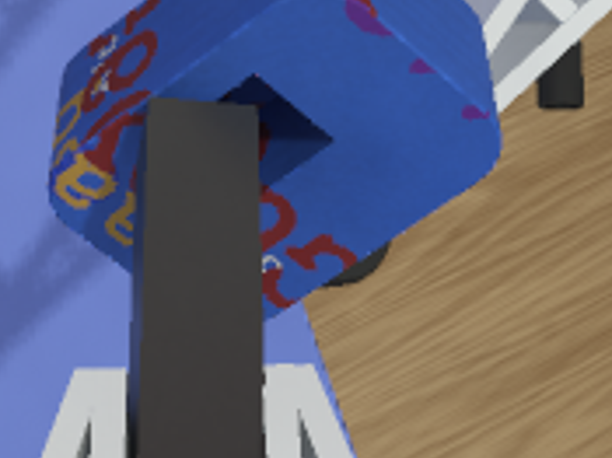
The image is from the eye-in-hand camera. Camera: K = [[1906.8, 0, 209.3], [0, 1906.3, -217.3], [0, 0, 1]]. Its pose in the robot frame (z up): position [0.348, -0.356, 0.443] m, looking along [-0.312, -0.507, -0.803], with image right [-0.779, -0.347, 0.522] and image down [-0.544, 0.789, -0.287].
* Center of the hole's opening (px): (251, 140)
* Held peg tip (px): (195, 136)
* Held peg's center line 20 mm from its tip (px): (194, 321)
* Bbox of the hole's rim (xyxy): [167, 75, 335, 202]
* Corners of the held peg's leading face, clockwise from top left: (148, 96), (257, 106), (241, 176), (135, 166)
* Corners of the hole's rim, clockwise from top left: (167, 138), (254, 75), (335, 142), (248, 202)
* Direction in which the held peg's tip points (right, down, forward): [0.00, -0.63, 0.77]
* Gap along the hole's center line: 1 mm
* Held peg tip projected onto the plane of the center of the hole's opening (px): (196, 129)
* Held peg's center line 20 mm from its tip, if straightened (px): (190, 298)
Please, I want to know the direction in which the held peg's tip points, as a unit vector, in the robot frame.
[0.10, -0.89, -0.44]
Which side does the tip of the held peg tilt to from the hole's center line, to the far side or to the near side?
Near side
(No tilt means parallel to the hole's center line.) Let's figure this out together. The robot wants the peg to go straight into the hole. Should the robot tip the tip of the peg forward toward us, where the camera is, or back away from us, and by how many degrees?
Back away from us, 8 degrees.
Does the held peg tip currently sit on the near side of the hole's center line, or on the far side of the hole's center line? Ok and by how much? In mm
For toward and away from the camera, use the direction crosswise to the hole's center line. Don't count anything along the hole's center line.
1 mm to the near side
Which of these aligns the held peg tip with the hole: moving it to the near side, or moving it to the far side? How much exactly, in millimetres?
1 mm to the far side
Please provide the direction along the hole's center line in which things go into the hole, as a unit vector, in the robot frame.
[0.00, -0.85, -0.53]
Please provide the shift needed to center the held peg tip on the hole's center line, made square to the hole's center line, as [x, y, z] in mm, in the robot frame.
[-4.8, -1.2, 1.9]
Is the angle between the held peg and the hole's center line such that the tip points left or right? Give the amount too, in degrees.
1 degree left
